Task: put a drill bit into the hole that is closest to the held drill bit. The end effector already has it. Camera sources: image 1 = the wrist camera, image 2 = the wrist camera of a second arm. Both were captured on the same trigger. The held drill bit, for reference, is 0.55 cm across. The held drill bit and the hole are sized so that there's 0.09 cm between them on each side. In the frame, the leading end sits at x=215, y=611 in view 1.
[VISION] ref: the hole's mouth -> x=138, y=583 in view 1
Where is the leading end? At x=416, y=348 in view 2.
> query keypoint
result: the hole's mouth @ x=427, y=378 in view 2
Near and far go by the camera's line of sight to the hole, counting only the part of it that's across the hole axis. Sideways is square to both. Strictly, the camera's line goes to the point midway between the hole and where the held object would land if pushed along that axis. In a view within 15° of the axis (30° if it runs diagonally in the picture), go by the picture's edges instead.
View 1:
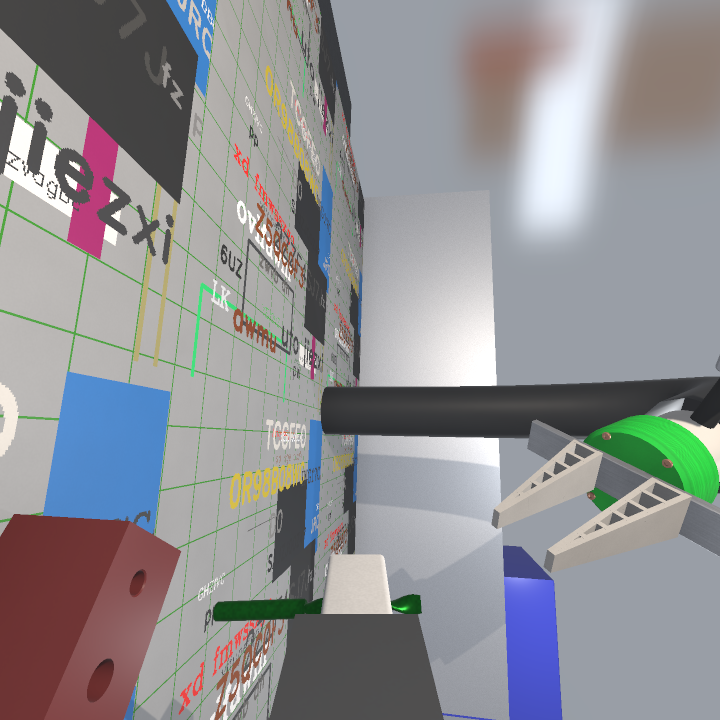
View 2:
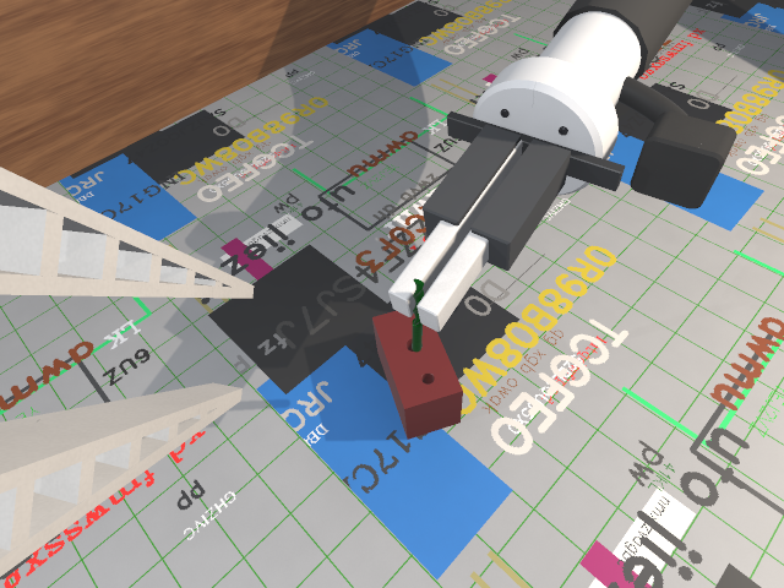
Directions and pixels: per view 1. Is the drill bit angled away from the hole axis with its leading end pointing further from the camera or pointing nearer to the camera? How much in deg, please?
0 degrees
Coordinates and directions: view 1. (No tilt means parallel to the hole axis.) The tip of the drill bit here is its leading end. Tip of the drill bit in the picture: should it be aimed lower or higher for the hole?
higher
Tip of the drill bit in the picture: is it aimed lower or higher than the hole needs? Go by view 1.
lower
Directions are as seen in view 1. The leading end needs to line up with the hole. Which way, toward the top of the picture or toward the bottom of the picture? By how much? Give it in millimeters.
6 mm up
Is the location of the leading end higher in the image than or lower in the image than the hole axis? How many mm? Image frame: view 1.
6 mm lower
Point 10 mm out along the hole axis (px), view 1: x=166, y=585
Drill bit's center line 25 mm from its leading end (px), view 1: x=292, y=608
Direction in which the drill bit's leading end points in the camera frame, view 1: [-0.99, 0.09, 0.09]
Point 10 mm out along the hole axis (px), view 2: x=427, y=369
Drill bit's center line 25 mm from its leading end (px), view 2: x=417, y=326
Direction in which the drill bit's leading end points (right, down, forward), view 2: [0.03, 0.54, 0.84]
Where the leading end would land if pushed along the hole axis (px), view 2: x=418, y=372
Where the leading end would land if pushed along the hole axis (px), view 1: x=138, y=604
